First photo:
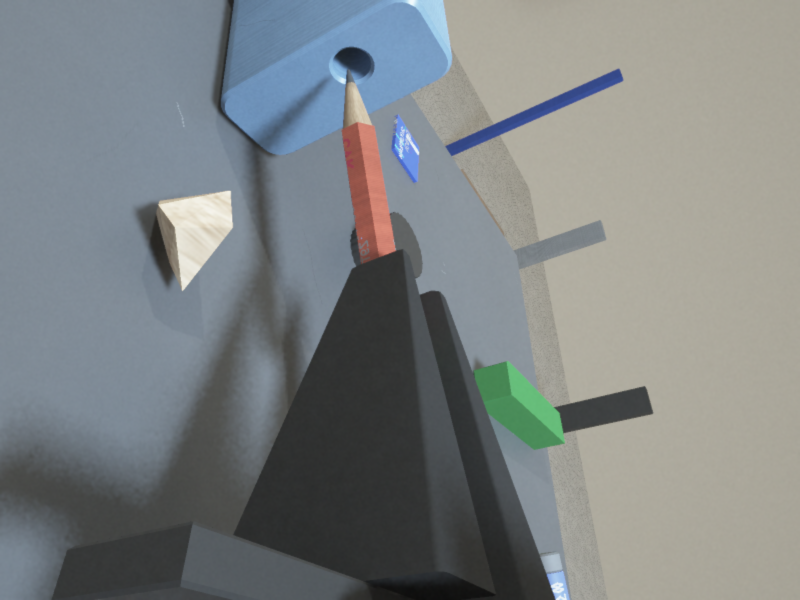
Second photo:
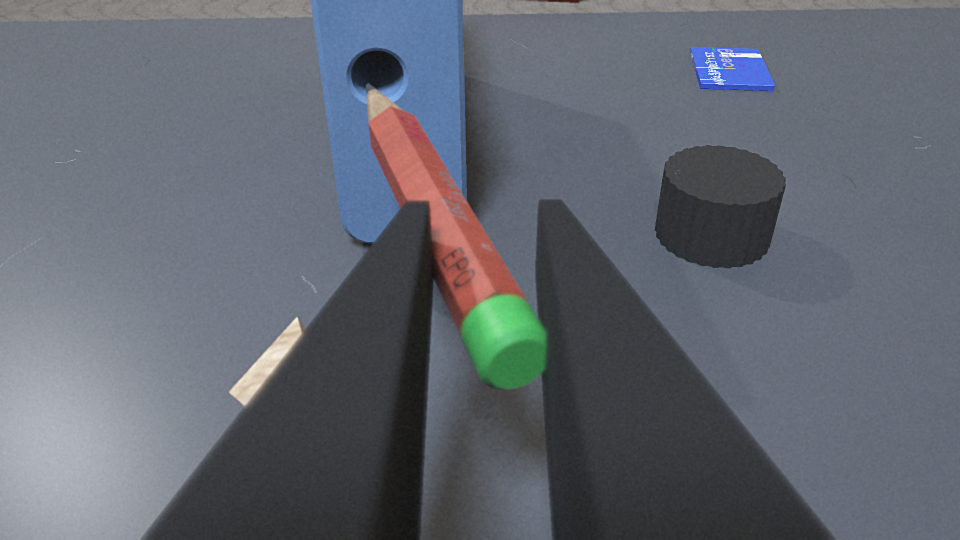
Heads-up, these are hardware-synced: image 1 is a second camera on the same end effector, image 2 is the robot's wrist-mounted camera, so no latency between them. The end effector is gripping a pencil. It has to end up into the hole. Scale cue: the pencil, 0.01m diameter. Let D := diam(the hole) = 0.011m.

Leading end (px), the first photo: (348, 70)
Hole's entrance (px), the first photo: (351, 66)
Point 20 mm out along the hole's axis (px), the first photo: (353, 116)
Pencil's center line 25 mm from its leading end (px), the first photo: (360, 146)
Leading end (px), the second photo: (368, 85)
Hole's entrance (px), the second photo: (377, 77)
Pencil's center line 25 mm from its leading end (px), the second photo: (397, 140)
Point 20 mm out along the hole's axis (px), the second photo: (379, 120)
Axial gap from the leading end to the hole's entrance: 3.9 mm
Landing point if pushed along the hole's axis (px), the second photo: (368, 78)
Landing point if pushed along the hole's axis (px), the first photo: (348, 61)
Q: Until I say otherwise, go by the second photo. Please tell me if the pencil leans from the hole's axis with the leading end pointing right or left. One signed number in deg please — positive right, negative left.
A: -12
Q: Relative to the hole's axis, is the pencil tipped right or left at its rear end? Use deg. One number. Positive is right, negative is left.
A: +12
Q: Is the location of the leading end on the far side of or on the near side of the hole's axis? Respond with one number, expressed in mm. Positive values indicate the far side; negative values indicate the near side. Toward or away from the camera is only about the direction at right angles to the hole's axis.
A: +0.1
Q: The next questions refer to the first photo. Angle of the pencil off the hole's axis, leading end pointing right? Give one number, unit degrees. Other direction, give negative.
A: -6
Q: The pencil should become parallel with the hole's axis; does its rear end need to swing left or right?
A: Left
